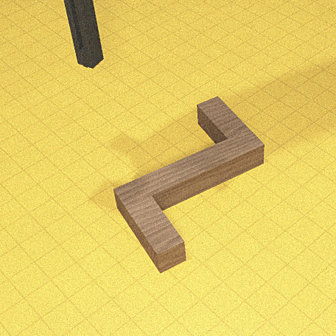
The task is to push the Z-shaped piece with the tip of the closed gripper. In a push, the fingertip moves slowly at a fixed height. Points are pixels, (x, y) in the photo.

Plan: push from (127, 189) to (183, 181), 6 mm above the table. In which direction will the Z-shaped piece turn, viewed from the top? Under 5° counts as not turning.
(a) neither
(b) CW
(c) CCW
c
